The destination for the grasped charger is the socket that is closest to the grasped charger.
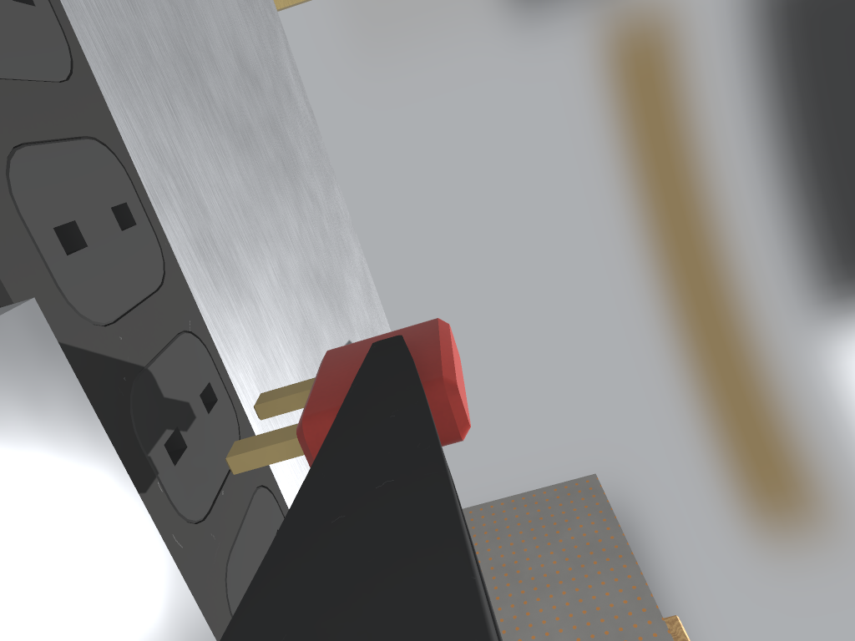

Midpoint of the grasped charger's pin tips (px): (246, 430)
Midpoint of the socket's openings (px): (193, 420)
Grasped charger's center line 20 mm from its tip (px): (332, 406)
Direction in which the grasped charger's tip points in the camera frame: [-0.96, 0.28, 0.09]
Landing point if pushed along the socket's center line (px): (196, 445)
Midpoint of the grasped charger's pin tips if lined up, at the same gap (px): (243, 406)
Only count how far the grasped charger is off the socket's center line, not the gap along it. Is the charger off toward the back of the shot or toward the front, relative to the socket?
Toward the front
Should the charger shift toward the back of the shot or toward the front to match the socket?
Toward the back
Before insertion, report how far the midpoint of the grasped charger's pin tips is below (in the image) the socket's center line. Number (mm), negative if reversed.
5.5
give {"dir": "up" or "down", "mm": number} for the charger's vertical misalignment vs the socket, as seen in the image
{"dir": "down", "mm": 5.5}
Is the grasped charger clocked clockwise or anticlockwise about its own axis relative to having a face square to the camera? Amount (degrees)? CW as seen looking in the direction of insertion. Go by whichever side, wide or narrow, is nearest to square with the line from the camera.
24° anticlockwise
